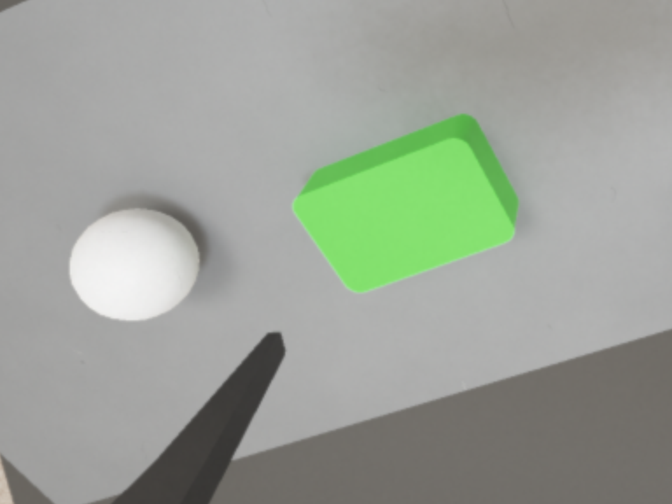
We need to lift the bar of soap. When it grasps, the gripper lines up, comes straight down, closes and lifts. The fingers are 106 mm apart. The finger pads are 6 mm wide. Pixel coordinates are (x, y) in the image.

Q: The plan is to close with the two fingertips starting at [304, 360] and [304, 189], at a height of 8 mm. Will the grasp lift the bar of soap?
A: No.
